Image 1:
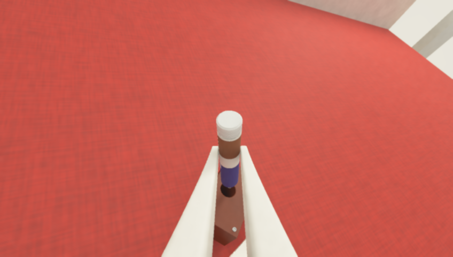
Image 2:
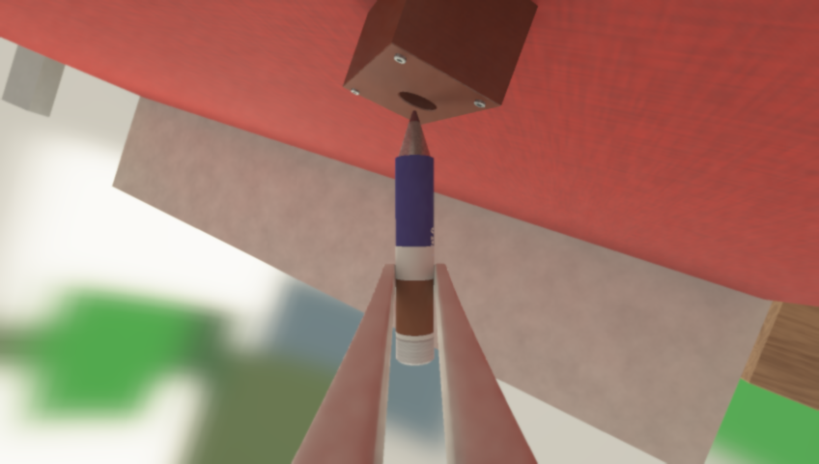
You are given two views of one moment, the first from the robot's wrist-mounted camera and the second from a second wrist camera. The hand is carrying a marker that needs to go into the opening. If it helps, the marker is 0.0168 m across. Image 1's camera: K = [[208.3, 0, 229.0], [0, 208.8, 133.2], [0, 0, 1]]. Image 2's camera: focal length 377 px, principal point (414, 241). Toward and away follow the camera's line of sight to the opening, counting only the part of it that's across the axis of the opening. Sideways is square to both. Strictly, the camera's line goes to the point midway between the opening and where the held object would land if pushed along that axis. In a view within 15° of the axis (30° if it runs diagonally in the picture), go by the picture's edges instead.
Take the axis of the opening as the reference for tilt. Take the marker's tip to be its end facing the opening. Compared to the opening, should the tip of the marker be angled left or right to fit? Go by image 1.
Left.

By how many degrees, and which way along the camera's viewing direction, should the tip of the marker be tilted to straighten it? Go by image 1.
13° toward the camera

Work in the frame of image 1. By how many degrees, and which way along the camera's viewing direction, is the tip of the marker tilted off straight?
13° away from the camera
